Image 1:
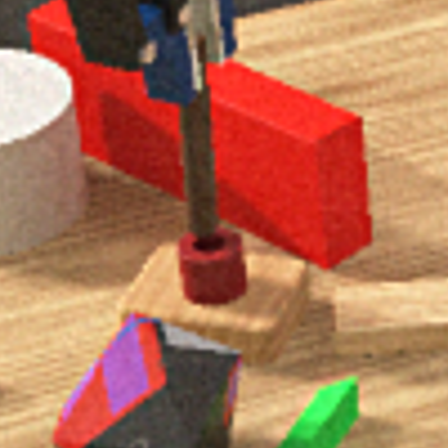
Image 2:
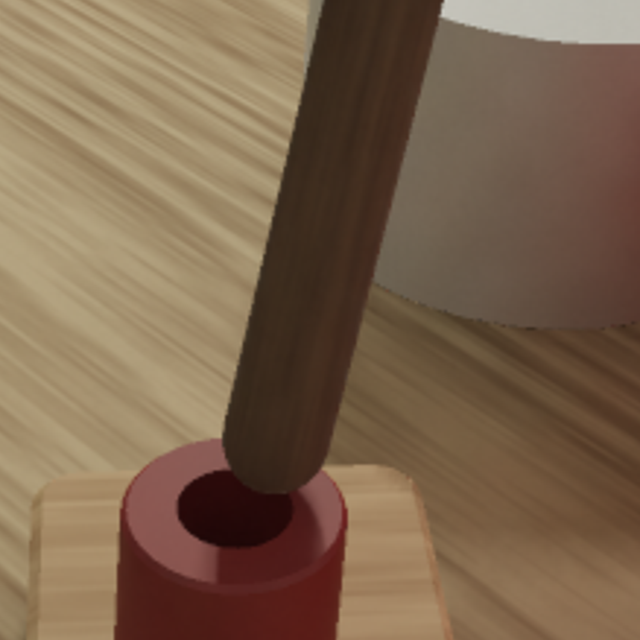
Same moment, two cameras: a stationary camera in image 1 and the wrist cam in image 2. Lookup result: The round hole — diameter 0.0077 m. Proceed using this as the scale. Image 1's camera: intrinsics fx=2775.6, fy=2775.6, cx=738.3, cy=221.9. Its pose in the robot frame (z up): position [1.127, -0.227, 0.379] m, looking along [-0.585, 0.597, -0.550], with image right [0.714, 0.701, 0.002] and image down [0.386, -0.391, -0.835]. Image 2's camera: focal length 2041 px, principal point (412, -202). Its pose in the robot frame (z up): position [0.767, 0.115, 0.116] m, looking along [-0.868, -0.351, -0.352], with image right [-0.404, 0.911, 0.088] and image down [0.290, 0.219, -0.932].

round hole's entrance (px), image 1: (209, 243)
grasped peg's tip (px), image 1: (203, 236)
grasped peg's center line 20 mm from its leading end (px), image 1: (198, 157)
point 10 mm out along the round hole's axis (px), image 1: (205, 207)
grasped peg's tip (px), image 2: (265, 480)
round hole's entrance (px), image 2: (234, 507)
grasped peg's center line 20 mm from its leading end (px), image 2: (328, 225)
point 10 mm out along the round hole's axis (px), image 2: (243, 382)
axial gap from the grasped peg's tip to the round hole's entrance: 0.3 mm
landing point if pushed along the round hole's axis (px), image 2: (265, 483)
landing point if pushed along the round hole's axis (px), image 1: (203, 237)

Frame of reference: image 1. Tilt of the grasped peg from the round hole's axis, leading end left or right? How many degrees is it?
3° left

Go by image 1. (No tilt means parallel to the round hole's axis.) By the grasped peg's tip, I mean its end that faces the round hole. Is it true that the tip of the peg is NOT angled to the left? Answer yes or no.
no

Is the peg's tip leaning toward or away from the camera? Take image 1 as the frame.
It's leaning toward the camera.

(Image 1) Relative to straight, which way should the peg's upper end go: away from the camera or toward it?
Its upper end should go toward the camera.

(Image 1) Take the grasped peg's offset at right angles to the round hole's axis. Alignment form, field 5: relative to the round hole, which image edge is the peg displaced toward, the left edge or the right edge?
Left edge

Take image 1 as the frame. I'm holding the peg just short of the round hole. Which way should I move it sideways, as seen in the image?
Right.

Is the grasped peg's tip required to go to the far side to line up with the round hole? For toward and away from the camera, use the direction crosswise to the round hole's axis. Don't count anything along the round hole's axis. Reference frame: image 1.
no

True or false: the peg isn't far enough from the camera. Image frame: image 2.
False

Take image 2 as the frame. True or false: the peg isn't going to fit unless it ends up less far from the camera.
True
